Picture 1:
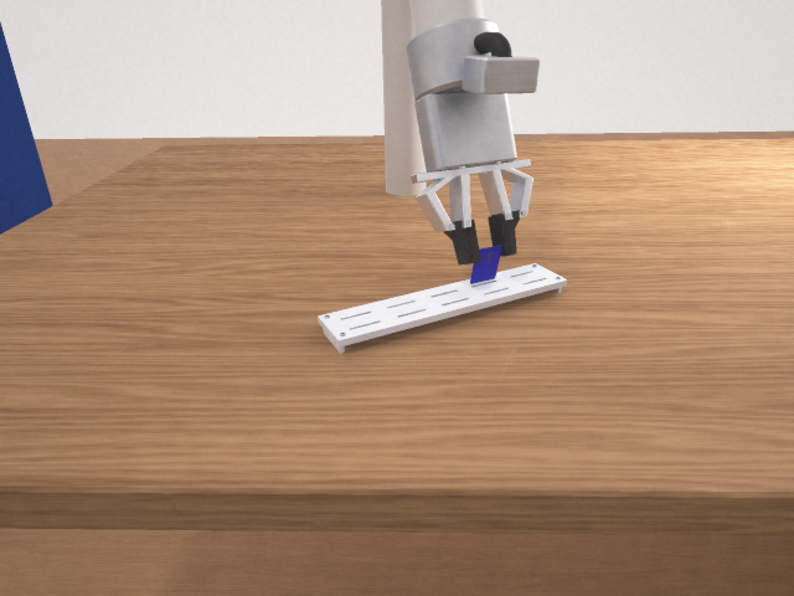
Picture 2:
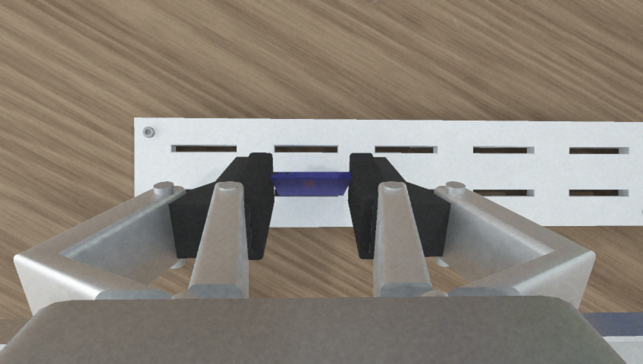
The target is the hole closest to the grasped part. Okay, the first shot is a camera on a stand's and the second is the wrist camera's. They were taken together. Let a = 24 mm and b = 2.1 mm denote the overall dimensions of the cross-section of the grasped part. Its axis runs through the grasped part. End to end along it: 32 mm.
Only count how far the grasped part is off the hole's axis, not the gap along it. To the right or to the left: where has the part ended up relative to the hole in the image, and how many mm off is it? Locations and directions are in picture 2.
To the right, 1.8 mm
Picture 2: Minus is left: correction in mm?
-1.8 mm
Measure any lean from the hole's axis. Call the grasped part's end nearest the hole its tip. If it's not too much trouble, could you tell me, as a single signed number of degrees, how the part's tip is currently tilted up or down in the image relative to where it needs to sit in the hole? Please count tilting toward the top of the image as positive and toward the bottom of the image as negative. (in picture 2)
-11°
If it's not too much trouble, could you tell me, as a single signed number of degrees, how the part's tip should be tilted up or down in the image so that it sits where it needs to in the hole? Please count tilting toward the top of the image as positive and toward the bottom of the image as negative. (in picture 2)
+11°
